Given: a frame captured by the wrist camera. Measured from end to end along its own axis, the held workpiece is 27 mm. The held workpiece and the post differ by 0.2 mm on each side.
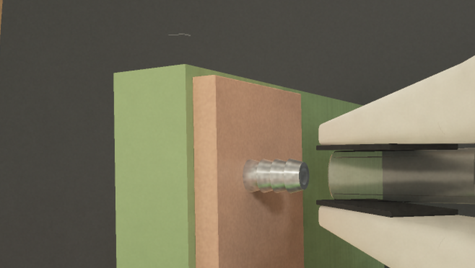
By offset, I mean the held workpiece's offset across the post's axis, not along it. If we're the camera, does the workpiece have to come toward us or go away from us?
toward us
